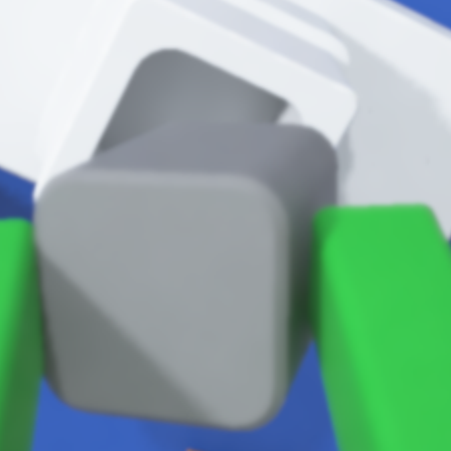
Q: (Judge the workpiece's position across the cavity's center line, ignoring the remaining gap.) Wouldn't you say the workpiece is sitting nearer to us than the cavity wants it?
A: No
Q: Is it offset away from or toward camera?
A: Away
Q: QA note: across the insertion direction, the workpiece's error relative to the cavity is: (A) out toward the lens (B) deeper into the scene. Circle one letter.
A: B
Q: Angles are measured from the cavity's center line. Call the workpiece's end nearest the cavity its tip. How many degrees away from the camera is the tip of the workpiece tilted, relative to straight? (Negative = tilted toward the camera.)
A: 14°
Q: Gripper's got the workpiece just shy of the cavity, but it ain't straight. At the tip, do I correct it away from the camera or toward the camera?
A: Toward
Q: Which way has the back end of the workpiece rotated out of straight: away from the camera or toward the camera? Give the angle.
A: Toward the camera, 14°
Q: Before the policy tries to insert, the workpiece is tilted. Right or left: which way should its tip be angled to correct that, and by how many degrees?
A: Left, 15 degrees
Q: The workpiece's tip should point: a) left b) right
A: a
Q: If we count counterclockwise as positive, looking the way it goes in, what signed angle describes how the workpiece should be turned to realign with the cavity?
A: -29°
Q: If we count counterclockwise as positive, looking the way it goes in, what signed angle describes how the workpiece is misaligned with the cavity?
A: 29°
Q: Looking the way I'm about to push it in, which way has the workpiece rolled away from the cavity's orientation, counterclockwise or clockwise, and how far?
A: Counterclockwise, 29°.
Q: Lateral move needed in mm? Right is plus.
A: -4.5 mm
